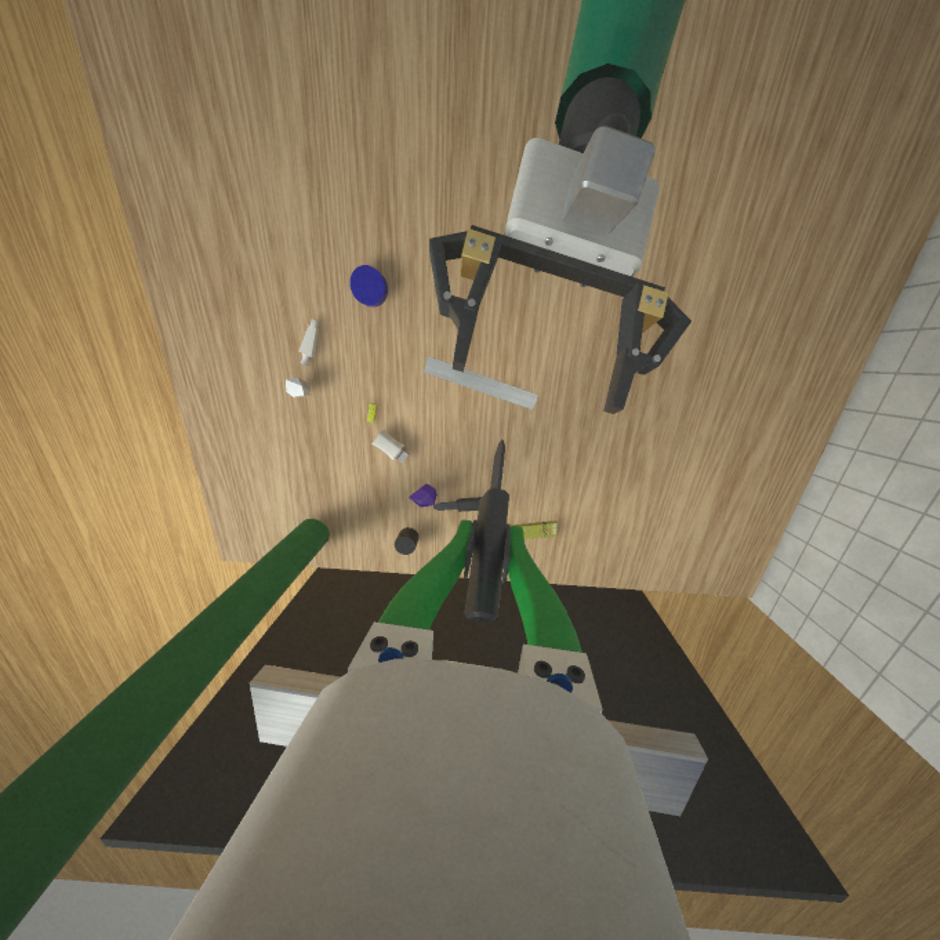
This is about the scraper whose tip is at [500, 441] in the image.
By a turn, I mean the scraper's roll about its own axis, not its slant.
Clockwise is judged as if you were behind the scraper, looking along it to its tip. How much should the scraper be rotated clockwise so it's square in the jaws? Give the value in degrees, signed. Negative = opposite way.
-19
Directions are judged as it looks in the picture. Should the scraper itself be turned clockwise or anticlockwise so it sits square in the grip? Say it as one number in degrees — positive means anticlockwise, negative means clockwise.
19
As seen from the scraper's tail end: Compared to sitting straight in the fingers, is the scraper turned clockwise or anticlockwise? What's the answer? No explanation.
clockwise
